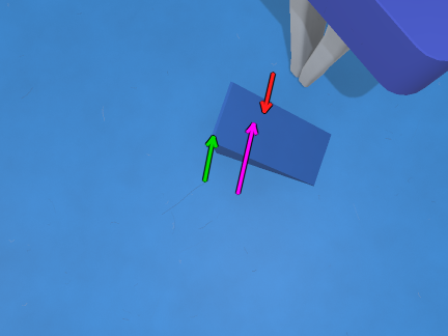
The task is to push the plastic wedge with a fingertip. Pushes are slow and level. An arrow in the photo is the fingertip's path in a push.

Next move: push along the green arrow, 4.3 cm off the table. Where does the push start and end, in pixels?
From (204, 180) to (213, 137)

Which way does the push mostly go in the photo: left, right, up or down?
up

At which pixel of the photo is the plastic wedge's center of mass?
(259, 134)

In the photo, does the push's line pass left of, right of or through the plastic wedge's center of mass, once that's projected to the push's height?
Left of it

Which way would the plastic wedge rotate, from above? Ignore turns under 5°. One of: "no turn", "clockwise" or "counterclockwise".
clockwise
